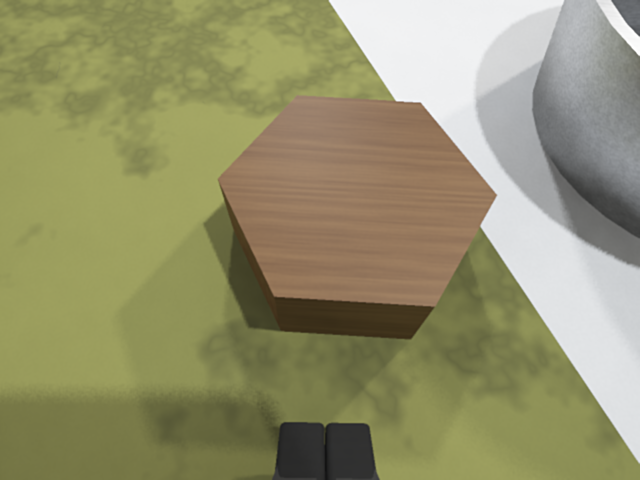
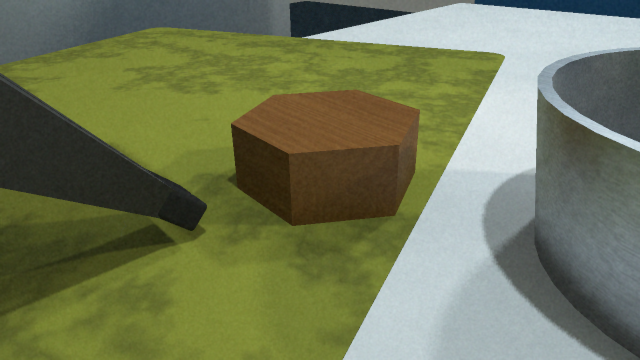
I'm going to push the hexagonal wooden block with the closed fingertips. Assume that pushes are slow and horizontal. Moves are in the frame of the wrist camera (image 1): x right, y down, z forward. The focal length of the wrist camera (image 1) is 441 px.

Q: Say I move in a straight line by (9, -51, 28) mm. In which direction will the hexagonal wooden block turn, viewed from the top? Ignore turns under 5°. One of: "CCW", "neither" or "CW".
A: neither

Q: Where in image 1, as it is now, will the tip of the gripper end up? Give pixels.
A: (355, 209)

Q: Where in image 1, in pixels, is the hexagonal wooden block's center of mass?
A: (352, 214)

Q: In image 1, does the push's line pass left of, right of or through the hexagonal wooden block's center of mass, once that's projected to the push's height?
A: Through it

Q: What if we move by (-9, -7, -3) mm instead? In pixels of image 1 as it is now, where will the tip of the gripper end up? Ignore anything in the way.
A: (279, 410)
